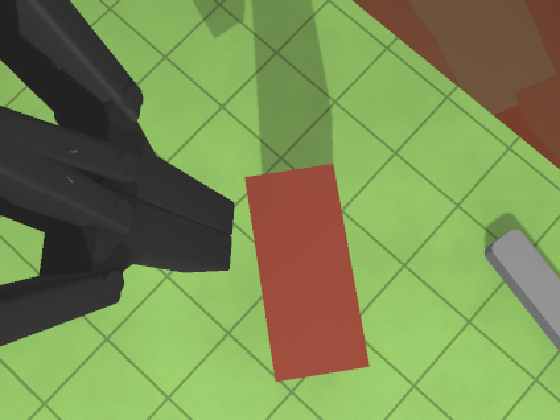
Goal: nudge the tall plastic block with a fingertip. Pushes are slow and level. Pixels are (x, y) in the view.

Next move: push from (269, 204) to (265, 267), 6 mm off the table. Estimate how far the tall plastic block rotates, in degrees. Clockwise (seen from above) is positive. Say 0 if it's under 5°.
-14
